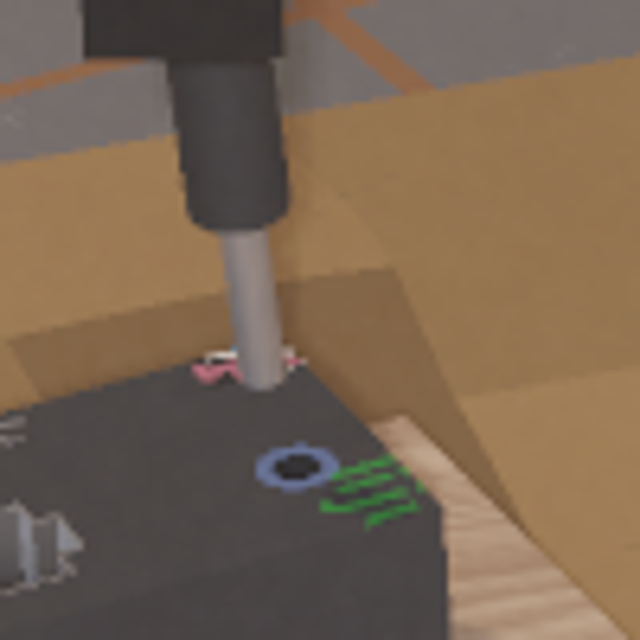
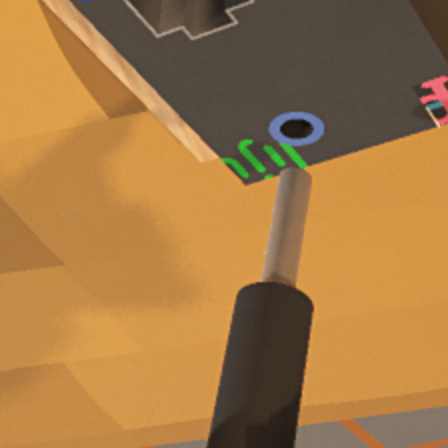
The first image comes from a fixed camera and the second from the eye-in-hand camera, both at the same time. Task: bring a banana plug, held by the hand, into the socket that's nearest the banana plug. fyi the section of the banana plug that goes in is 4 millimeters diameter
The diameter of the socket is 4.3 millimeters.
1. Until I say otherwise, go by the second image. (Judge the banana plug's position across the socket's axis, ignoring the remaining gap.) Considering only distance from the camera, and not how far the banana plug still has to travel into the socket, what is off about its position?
It is too close to the camera
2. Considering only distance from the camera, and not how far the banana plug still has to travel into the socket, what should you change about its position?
Move it farther from the camera
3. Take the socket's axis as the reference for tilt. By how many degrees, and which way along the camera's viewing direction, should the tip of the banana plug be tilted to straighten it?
1.9° toward the camera
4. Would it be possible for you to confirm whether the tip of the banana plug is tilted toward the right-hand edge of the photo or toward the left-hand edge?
It is tilted toward the right-hand edge.
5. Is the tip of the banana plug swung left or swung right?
It's swung right.
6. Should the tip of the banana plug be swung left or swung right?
It should be swung left.
